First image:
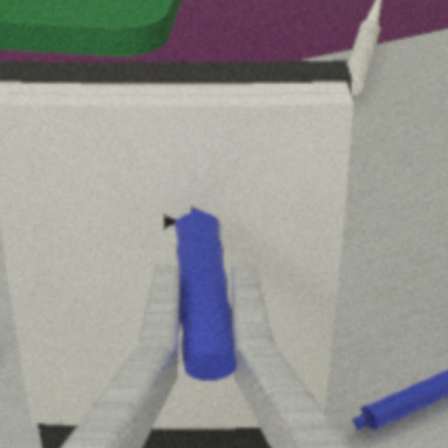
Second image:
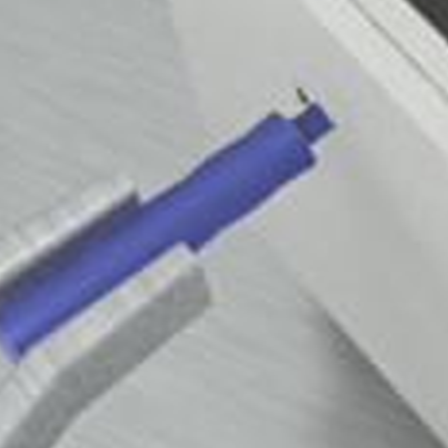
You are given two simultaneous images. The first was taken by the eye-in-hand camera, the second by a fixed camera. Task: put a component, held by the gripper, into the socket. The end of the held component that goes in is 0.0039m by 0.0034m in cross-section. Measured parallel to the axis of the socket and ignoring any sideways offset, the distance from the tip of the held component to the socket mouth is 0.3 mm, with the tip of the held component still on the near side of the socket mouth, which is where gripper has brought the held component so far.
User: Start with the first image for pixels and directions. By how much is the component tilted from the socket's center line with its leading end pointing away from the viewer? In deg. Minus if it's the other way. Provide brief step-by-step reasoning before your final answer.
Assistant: If it were straight, the component would be seen about 35° from end-on
It's seen about 33° from end-on
Its rear end leans 35 - 33 = 2° toward the viewer, so its leading end points away from the viewer
Answer: +2
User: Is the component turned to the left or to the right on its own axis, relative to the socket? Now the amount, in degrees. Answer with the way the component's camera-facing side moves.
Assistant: Unclear from this view: somewhere between 21° left and 11° right. I'd look again from closer, or from another side.
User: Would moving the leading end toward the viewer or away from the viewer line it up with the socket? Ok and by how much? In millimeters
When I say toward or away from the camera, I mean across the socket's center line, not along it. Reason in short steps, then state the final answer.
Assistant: The first image: leading end at (196, 213), socket at (169, 221)
The second image: leading end at (324, 115), socket at (303, 97)
Let g be the gap along the axis, d the offset away from the first image's camera, and s the offset to the right in the first image
s ≈ 5.3 mm
In the first image it looks -2.0 mm out along the axis: 0.58 g + 0.81 d - 0.02 s = -2.0
In the second image it looks -0.8 mm out along the axis: 0.97 g + 0.2 d - 0.12 s = -0.8
Solving: g = 0.4 mm, d = -2.6 mm
Answer: Away, 2.6 mm
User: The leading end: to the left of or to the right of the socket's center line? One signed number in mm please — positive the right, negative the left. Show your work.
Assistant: Leading end at (196, 213), socket at (169, 221)
Gap along the axis ≈ 0.3 mm
Pushed straight in, it lands at (196, 212)
Its miss has a component of 26.6 px to the right
Scale that way ≈ 5.06 px/mm
Offset = 26.6 / 5.06 = 5.3 mm
Answer: +5.3
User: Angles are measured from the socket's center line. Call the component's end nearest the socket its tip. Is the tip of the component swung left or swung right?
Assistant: It's swung left.
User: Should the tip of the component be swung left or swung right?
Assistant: It should be swung right.
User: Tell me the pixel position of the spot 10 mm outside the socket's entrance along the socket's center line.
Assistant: (167, 251)
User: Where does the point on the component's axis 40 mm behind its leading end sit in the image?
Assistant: (208, 346)
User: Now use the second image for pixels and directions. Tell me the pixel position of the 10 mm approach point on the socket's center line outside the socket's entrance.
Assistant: (234, 144)
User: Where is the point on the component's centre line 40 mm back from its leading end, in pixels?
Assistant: (44, 320)
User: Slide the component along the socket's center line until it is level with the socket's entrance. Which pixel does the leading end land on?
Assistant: (326, 114)
